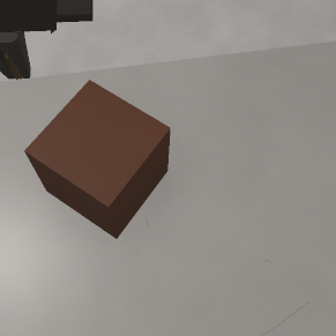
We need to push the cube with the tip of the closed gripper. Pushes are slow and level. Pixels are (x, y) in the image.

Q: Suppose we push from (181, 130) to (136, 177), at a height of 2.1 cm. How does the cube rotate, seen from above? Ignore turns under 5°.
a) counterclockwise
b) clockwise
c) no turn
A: b
